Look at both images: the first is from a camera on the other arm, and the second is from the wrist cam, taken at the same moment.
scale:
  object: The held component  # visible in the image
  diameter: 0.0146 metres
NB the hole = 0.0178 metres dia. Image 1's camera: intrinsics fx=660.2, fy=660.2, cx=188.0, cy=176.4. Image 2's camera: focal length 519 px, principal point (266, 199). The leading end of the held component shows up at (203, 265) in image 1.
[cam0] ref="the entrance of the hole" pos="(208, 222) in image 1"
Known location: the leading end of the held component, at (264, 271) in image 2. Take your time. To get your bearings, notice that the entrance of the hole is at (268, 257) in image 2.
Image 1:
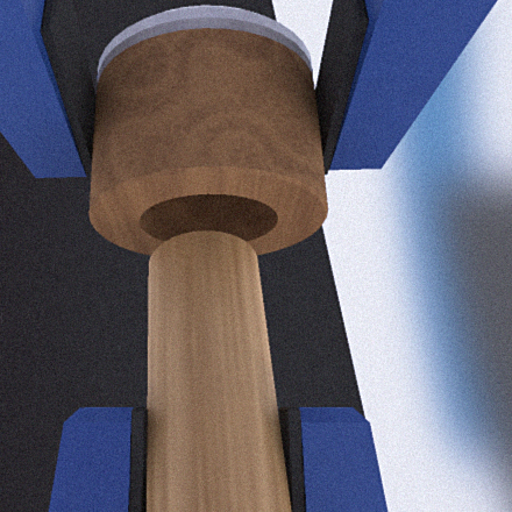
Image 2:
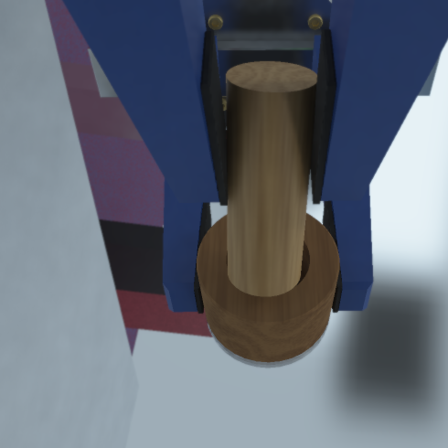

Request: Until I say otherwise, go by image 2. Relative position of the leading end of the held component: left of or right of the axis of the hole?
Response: Left
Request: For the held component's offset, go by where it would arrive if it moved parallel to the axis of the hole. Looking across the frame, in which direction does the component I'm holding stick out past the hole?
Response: To the left.
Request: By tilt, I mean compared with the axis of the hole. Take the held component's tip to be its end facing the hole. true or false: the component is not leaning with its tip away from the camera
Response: true
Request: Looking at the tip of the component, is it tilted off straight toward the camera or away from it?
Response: Toward
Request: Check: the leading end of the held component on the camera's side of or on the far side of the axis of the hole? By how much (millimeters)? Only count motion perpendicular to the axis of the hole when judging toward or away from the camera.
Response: 5.7 mm to the camera's side
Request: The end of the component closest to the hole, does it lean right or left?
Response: It leans left.
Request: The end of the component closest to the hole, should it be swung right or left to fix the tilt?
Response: It should be swung right.
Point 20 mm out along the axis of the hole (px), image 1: (212, 384)
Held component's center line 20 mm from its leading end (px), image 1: (212, 409)
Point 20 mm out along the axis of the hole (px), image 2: (268, 198)
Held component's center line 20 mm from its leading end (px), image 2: (267, 185)
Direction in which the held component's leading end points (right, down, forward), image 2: [-0.03, 0.84, 0.54]
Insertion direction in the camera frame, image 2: [0.00, 0.63, 0.78]
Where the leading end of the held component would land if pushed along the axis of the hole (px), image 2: (264, 281)
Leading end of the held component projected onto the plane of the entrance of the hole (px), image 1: (202, 238)
